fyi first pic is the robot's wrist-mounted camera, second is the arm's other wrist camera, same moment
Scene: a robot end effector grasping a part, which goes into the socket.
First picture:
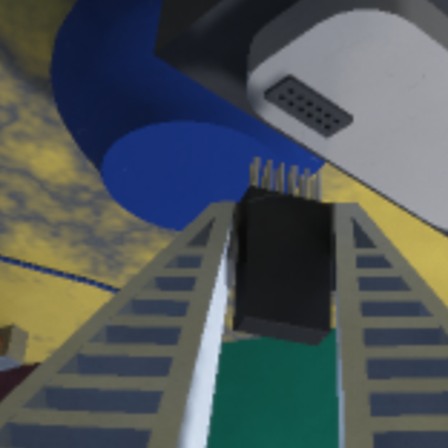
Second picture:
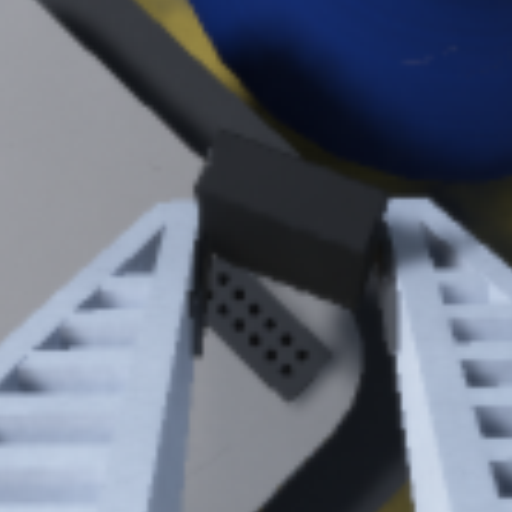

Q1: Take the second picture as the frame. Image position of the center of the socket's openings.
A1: (255, 324)

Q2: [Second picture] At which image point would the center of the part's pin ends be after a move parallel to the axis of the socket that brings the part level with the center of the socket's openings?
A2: (292, 290)

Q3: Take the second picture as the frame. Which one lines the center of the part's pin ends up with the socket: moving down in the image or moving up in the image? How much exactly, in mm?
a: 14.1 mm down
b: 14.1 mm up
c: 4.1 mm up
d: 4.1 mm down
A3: d

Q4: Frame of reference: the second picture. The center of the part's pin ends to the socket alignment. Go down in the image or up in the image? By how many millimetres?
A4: 4.1 mm down

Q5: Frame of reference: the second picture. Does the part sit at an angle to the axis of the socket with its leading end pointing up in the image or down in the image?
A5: Down

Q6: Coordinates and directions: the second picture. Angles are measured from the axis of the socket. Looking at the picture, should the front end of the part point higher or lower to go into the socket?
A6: higher

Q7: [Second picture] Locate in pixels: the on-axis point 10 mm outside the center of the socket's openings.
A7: (254, 312)

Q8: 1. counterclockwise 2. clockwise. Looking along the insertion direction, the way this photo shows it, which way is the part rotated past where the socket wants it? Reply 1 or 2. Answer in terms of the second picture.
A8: 1

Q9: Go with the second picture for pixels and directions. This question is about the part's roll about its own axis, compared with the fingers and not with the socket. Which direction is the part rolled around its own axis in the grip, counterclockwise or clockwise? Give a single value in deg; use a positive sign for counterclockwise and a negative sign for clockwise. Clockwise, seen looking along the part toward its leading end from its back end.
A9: -22.6

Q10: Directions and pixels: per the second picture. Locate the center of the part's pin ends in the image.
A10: (293, 273)

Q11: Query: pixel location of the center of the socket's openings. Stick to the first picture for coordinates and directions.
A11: (309, 109)

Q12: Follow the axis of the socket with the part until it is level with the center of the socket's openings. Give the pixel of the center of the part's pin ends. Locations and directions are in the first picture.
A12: (287, 122)

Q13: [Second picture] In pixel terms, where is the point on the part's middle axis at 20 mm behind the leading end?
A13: (292, 230)

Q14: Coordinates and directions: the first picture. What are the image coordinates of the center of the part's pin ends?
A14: (285, 168)

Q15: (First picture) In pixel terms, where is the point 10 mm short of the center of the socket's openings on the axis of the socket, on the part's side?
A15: (308, 149)

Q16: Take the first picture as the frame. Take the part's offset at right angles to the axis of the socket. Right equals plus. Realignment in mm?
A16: 4.2 mm

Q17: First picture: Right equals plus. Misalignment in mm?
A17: -4.2 mm
